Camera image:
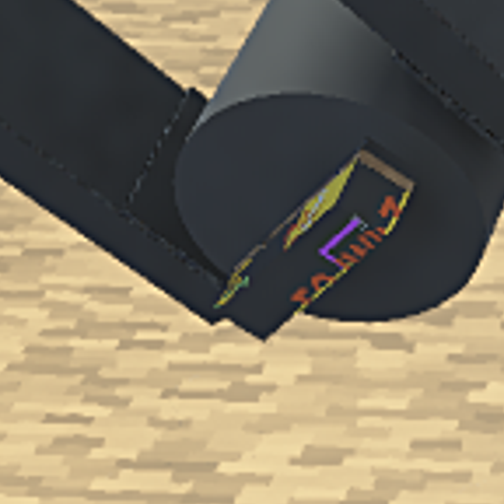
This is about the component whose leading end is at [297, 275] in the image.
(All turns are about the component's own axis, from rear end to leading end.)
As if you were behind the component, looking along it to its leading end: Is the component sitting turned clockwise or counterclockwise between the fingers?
clockwise
